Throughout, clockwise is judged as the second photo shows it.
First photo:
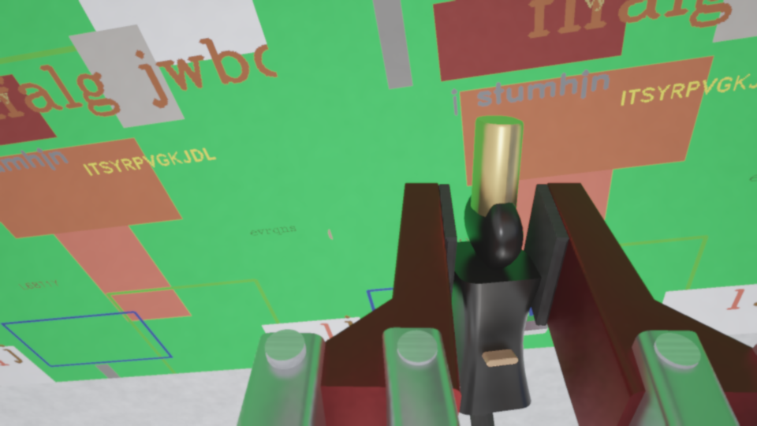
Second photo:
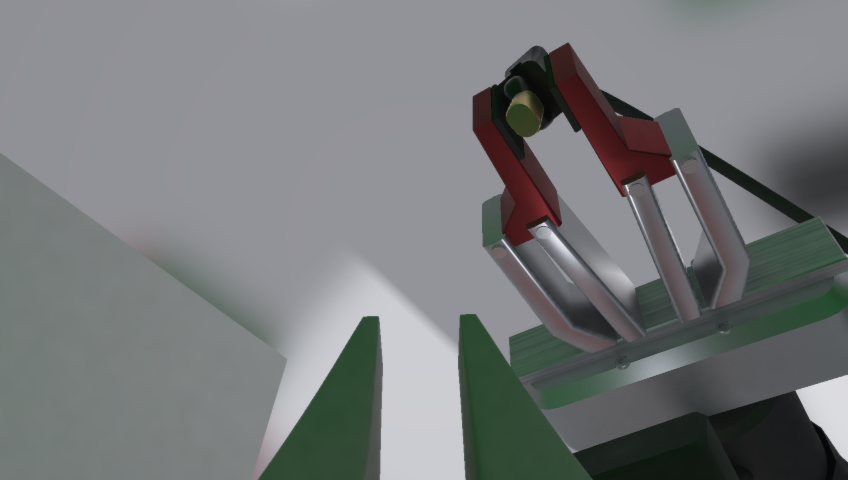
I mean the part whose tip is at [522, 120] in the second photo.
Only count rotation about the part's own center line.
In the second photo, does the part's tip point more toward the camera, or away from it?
toward
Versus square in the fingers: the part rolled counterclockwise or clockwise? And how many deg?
counterclockwise, 12°
